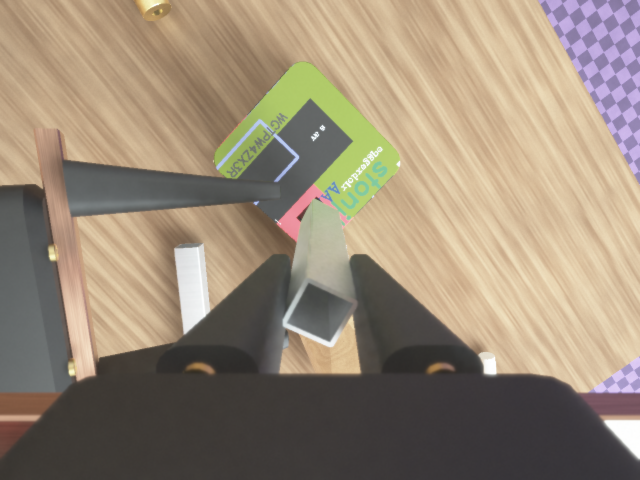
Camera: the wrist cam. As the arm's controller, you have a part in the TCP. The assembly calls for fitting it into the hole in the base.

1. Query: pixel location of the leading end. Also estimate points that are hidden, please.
(319, 217)

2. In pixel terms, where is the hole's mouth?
(316, 217)

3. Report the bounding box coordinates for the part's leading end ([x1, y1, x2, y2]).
[299, 197, 340, 237]

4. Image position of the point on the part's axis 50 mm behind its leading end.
(319, 250)

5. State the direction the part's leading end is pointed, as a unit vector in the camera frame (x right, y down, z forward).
[0.00, -0.30, 0.95]

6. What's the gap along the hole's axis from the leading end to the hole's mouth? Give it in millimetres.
Can't tell exactly from nearly end-on: probably 0 to 18 mm. A look from the side would settle it.

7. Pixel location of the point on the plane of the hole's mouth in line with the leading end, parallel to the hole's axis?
(317, 214)

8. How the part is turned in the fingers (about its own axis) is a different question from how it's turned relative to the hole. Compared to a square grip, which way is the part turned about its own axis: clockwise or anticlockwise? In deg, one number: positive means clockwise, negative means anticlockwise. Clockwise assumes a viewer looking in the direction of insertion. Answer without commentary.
+27

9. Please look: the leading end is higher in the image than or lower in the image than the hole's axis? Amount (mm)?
higher, 1.7 mm

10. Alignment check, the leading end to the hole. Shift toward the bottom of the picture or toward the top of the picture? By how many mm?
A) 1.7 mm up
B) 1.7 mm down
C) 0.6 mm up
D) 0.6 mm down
B

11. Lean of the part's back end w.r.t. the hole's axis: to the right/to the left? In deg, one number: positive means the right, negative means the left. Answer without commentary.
-4

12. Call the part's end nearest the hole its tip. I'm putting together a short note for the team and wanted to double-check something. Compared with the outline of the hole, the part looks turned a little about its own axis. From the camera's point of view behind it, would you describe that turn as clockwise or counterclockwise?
Counterclockwise

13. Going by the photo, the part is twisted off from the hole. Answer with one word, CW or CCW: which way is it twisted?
CCW

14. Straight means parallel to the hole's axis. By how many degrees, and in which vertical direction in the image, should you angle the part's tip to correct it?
7° down

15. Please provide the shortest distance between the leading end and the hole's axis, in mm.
1.7 mm
